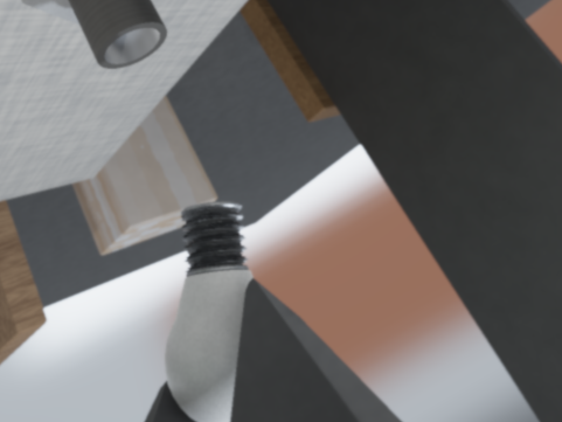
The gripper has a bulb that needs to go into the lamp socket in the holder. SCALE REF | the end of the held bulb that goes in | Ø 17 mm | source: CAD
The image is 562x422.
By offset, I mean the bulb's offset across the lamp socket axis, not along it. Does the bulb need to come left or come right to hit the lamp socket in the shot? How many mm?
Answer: Right, 0.7 mm

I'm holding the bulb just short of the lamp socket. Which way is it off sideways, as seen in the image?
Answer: Left.

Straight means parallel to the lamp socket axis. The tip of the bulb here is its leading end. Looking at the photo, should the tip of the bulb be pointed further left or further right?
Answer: It should be pointed further left.

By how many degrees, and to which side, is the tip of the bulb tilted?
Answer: 21° to the right

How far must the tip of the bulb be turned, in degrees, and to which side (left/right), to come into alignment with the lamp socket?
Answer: 21 degrees, left
